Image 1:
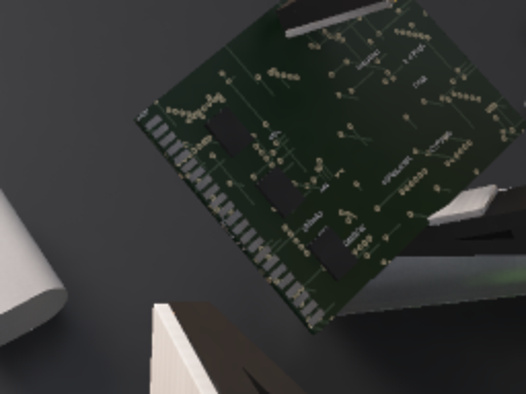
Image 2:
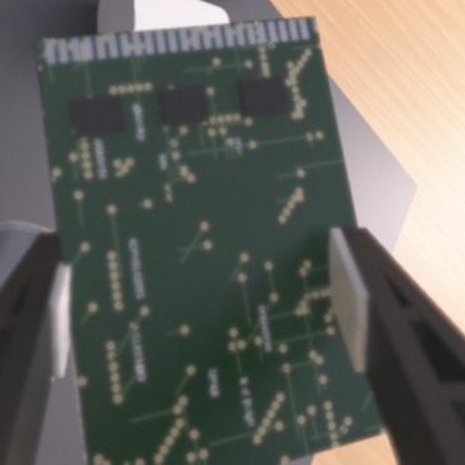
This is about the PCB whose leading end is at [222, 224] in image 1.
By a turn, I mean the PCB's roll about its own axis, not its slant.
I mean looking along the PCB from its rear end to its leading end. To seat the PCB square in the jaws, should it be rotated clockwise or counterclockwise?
Counterclockwise
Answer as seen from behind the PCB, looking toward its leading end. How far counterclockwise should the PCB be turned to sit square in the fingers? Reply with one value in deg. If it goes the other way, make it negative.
17
